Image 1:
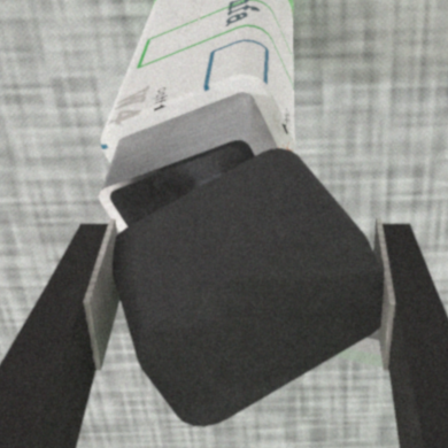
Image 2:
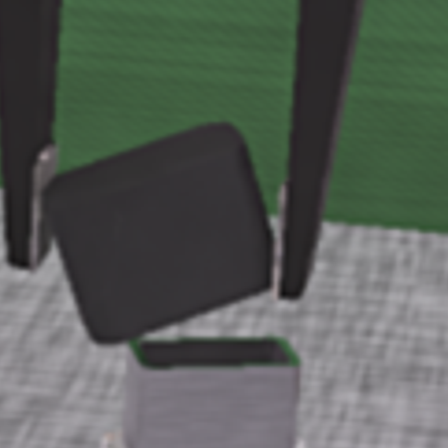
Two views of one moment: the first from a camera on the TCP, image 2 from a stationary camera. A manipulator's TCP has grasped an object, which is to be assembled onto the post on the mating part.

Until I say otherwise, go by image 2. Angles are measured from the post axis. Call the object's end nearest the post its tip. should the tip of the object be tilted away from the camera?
no

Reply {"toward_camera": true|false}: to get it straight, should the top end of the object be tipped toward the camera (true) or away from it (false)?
{"toward_camera": false}

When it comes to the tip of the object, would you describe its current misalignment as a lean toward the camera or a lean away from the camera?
Away

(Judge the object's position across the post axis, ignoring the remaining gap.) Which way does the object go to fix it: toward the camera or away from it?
Toward the camera, 3 mm.

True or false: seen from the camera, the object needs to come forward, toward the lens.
True

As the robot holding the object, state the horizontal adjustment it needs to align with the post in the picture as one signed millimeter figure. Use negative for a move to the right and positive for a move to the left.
-5 mm

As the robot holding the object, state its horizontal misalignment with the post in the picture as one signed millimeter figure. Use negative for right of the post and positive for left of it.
+5 mm

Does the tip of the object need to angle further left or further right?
Further left

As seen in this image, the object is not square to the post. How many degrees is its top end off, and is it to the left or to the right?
20 degrees, to the left

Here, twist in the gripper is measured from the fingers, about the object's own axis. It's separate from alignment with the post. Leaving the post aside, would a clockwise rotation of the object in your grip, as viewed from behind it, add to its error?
No

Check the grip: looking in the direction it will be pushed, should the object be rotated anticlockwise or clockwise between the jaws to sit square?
It should be rotated clockwise between the jaws.
